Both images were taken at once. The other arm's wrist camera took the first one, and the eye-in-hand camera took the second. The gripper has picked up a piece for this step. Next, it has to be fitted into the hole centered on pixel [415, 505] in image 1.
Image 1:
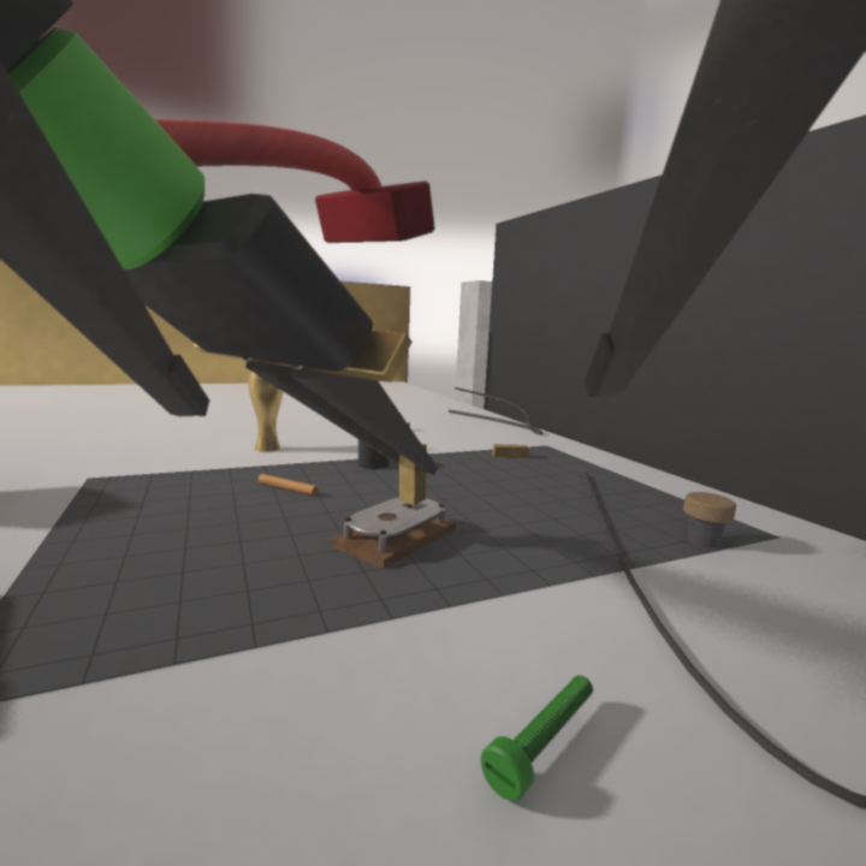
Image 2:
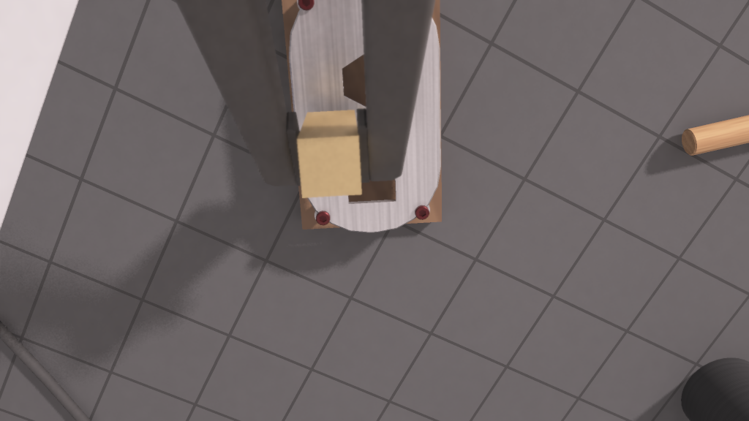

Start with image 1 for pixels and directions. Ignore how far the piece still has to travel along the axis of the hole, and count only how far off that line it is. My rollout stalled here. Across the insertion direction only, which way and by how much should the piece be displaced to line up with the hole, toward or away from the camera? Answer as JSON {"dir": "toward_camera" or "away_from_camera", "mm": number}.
{"dir": "away_from_camera", "mm": 17.4}
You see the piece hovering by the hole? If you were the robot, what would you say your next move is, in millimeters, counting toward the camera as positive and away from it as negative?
-17.4 mm
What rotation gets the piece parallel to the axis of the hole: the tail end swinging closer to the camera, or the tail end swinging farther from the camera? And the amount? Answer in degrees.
0.2 degrees farther
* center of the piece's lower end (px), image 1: (412, 500)
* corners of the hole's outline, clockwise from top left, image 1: (400, 505), (413, 500), (429, 505), (416, 510)
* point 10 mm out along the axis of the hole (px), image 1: (415, 490)
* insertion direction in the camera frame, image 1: [-0.04, 0.98, 0.21]
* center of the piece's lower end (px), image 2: (332, 134)
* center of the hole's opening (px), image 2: (371, 179)
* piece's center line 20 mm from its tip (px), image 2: (331, 151)
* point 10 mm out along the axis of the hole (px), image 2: (372, 190)
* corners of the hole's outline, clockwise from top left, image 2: (345, 157), (394, 154), (396, 201), (348, 204)
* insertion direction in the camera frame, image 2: [-0.04, -0.32, 0.95]
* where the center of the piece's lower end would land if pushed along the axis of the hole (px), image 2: (333, 127)
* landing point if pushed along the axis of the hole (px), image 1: (411, 515)
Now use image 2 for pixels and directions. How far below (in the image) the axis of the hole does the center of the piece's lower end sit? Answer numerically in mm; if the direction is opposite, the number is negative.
-14.5
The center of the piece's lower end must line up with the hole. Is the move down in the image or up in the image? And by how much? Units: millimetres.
14.5 mm down
